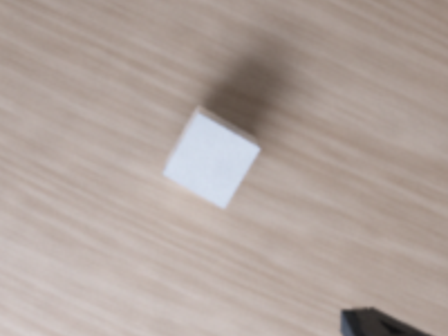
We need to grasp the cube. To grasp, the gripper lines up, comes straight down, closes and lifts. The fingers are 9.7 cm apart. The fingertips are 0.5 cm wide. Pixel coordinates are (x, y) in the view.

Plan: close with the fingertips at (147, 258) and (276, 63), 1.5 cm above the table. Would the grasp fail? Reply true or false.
false
